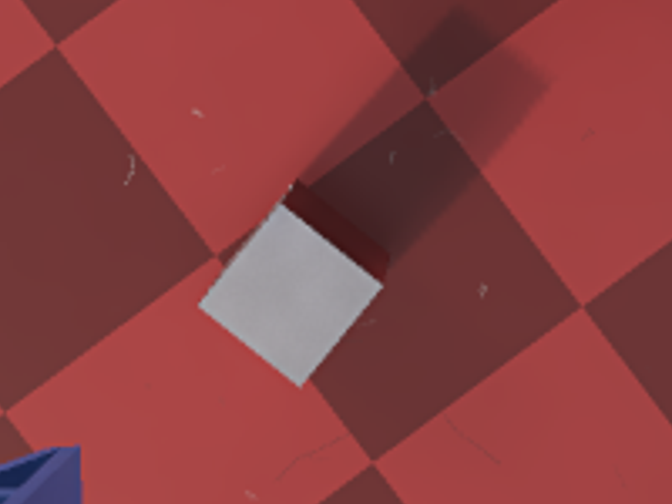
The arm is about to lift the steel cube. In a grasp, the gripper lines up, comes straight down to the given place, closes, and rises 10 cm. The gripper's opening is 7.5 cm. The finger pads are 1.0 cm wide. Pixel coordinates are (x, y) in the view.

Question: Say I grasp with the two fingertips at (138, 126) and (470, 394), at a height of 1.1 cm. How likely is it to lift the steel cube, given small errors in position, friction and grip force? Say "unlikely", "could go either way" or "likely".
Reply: likely
